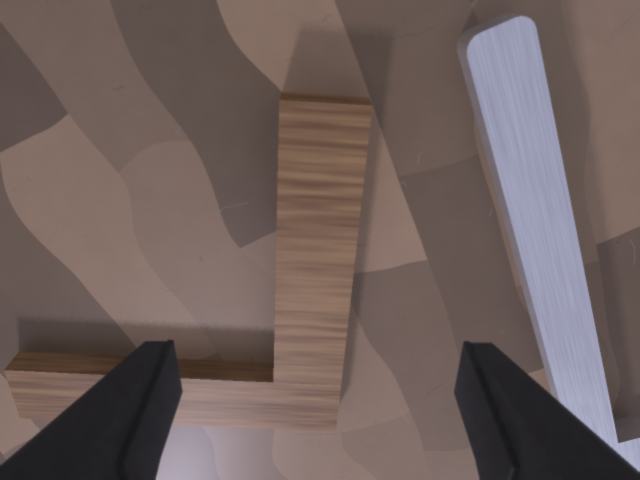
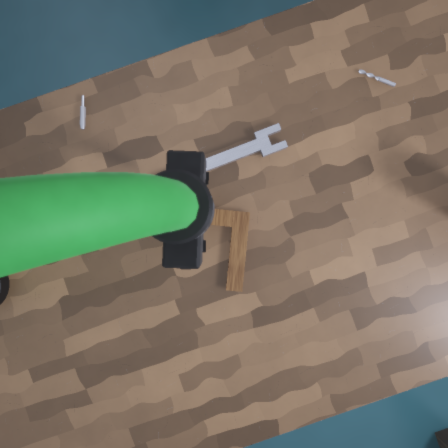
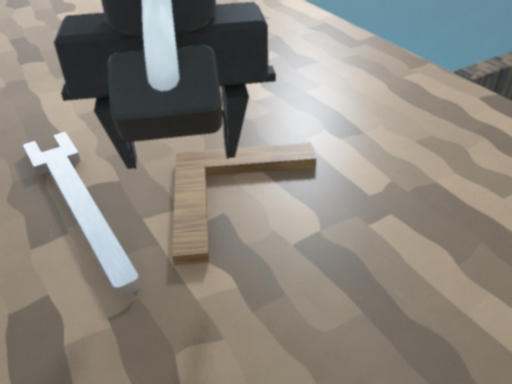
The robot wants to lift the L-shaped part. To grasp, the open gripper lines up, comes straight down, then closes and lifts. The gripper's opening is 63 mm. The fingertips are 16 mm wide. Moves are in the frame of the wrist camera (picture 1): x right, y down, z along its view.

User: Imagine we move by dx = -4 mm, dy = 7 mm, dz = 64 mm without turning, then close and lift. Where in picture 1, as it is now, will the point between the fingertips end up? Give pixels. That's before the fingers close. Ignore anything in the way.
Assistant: (307, 338)

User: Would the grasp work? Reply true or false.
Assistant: true

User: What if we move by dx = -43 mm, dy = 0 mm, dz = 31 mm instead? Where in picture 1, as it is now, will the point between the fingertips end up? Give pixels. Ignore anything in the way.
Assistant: (169, 338)

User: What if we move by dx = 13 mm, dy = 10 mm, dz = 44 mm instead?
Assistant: (358, 360)

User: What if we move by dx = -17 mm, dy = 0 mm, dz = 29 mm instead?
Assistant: (260, 339)

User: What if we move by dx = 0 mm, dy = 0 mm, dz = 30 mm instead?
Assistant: (318, 340)

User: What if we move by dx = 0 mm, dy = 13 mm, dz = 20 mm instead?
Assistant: (319, 397)
